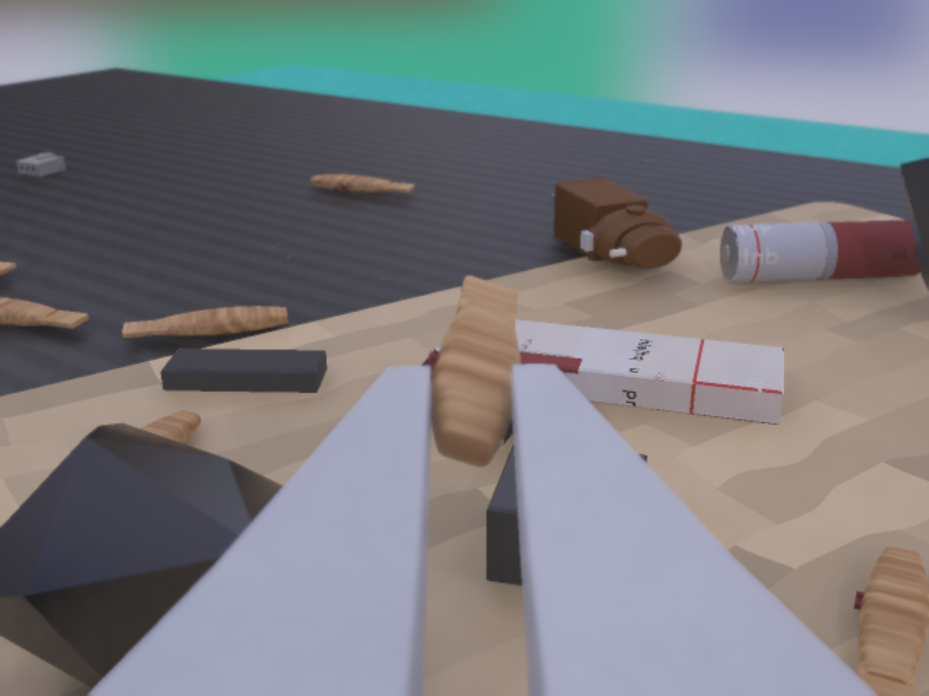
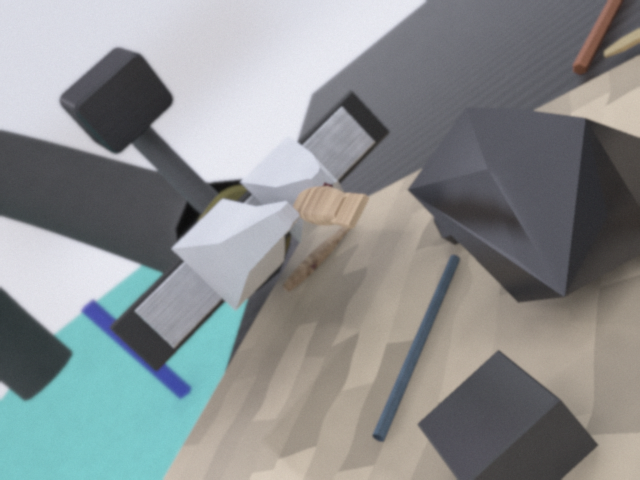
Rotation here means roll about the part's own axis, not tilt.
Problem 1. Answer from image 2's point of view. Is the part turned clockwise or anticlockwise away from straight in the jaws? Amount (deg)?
anticlockwise, 19°
